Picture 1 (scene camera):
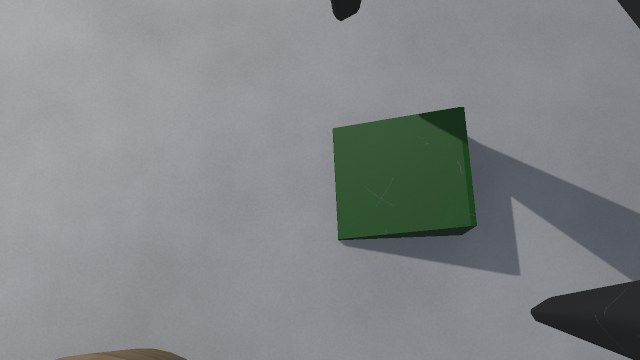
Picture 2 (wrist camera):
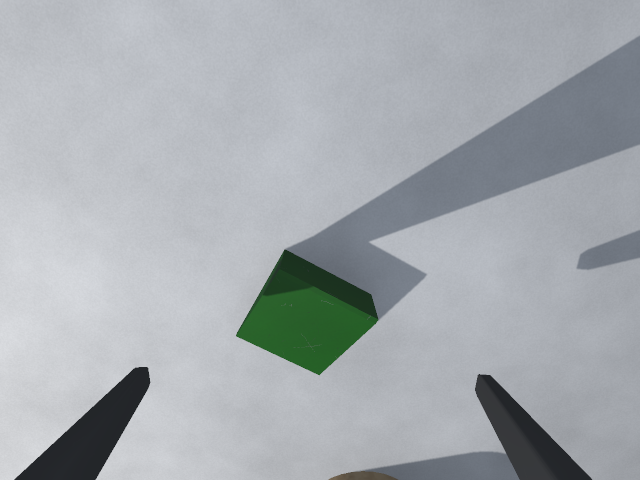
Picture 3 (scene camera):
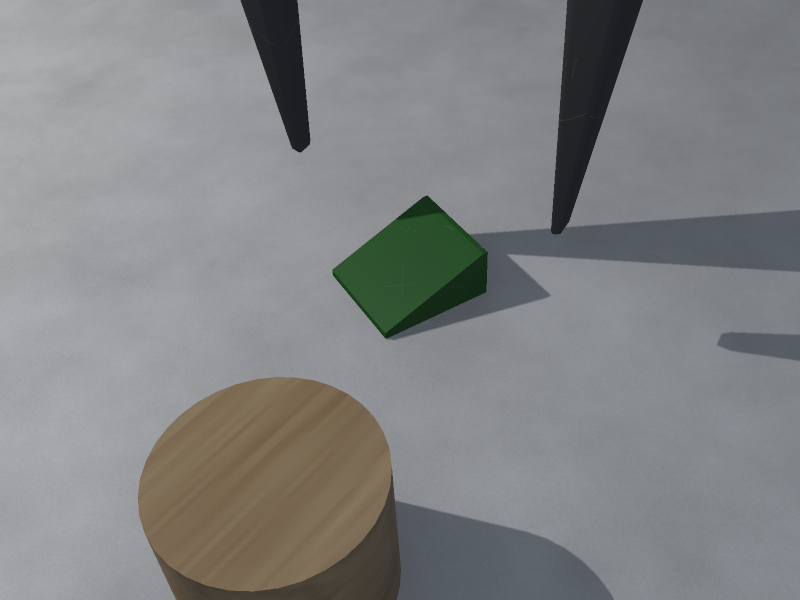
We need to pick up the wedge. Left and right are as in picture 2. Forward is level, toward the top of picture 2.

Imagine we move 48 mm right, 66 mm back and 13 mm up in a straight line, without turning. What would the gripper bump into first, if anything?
Nothing
